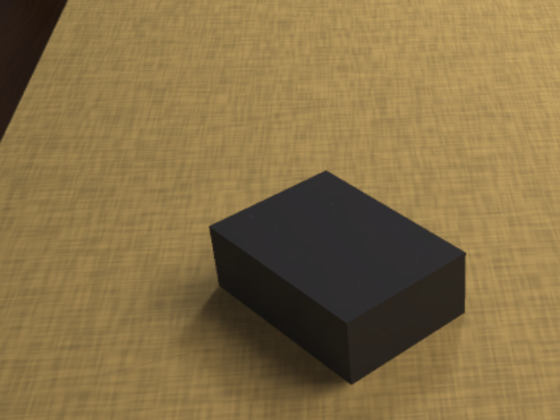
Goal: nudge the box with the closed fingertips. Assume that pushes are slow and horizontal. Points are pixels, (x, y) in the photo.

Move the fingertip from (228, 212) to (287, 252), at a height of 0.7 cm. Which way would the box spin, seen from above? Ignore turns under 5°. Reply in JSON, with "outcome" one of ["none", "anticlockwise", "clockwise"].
{"outcome": "none"}
